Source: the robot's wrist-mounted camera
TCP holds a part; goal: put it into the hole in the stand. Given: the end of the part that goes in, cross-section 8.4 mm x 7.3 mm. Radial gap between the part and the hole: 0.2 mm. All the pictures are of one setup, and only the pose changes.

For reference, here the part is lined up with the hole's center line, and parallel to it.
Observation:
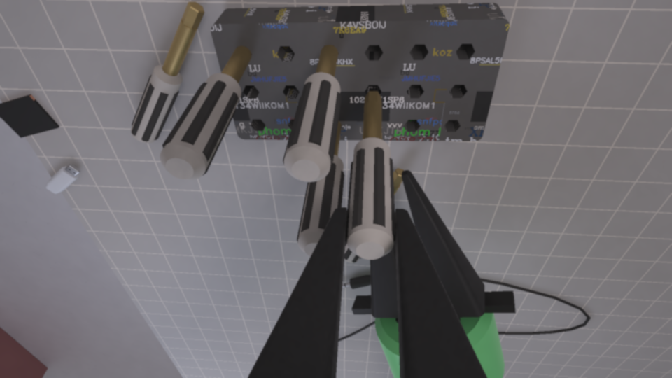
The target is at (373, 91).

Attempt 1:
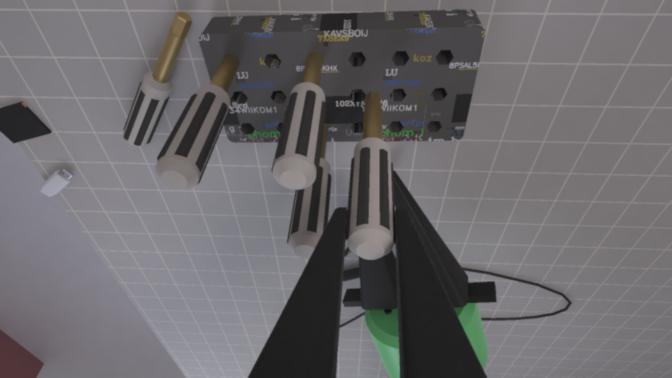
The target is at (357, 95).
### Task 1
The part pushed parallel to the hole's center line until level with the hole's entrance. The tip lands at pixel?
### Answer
(372, 85)

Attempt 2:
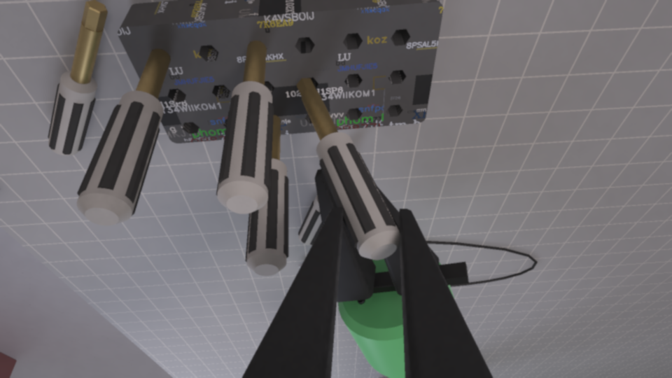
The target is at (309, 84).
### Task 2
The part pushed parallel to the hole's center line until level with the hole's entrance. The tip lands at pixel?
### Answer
(304, 82)

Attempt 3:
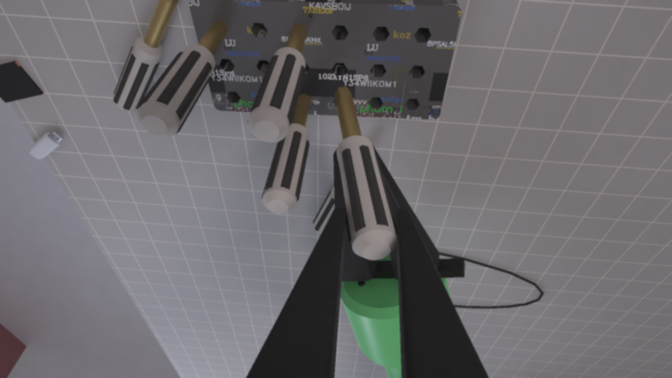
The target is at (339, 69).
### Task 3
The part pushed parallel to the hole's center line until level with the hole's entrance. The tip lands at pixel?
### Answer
(346, 64)

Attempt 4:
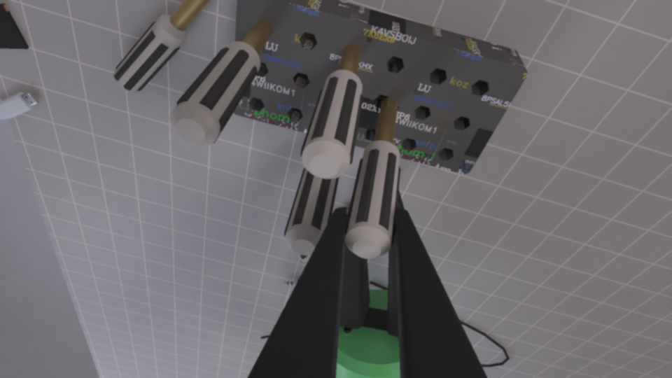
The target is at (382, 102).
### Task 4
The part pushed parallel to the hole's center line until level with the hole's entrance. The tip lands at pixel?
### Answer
(389, 102)

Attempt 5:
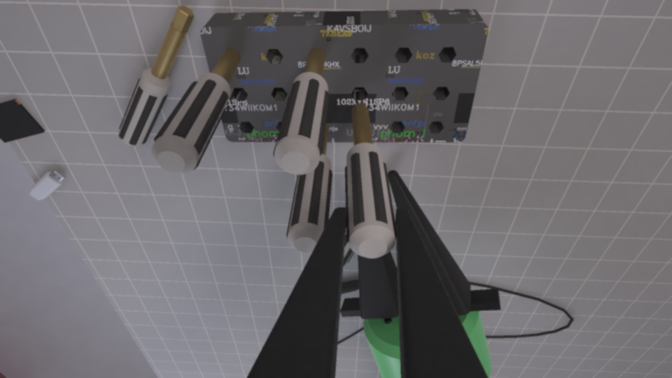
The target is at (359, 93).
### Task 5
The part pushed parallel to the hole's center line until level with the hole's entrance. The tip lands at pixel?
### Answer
(359, 99)

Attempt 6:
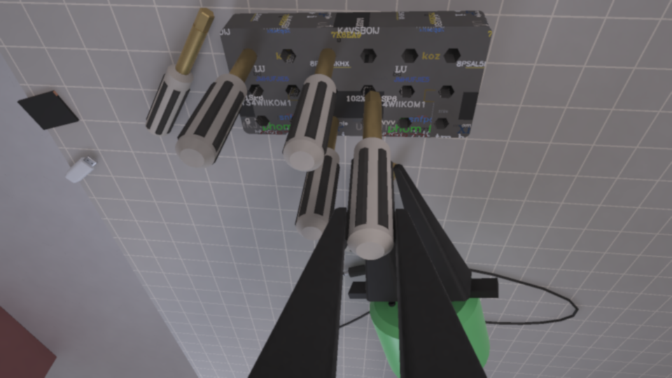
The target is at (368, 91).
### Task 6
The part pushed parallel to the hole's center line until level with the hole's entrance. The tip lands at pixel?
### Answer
(374, 76)

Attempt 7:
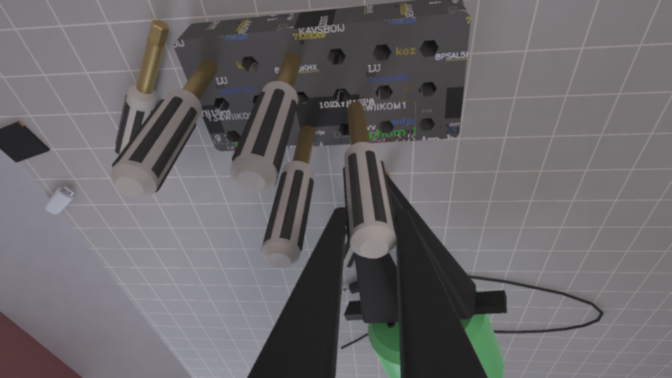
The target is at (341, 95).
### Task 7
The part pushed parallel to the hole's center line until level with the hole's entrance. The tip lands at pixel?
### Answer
(355, 106)
